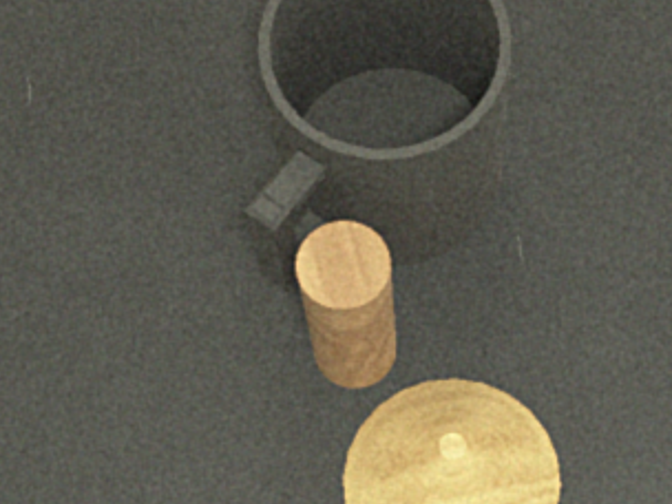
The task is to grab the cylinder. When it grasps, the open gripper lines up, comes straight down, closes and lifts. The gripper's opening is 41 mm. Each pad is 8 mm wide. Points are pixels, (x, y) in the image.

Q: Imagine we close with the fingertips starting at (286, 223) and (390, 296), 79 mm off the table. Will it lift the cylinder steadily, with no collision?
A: No.
